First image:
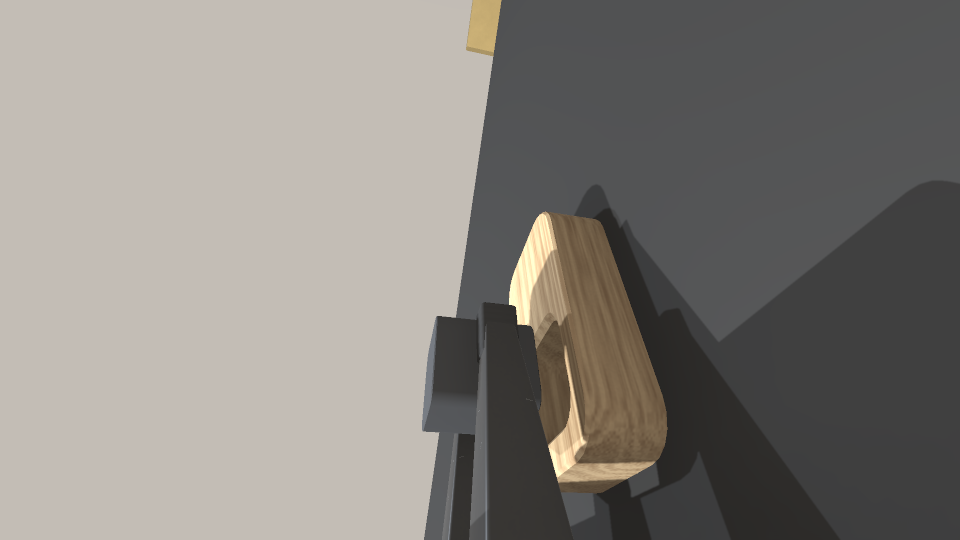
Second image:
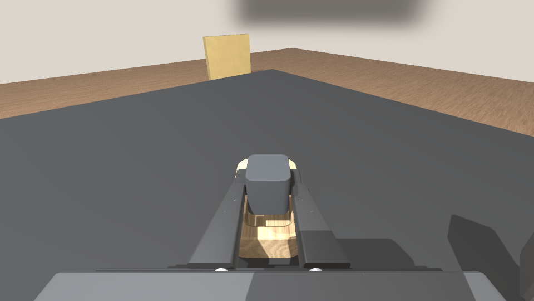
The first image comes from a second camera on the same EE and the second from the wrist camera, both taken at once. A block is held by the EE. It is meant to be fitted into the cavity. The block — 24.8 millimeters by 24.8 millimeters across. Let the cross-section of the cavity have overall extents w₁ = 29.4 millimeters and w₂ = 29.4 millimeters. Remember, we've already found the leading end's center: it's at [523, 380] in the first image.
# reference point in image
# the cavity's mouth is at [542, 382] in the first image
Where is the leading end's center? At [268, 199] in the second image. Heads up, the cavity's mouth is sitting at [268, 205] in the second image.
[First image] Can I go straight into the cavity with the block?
Yes. It's lined up and straight, so push it straight in.
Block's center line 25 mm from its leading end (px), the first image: [435, 373]
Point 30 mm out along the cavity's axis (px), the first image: [437, 374]
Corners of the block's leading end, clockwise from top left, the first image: [532, 319], [543, 406], [515, 441], [509, 362]
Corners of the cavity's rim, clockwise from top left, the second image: [247, 190], [288, 190], [292, 224], [243, 224]
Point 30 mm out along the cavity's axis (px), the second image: [268, 169]
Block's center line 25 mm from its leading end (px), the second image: [268, 168]
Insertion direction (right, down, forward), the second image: [0.01, 0.84, 0.54]
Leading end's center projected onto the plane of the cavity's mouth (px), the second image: [268, 205]
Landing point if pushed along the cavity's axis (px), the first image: [542, 382]
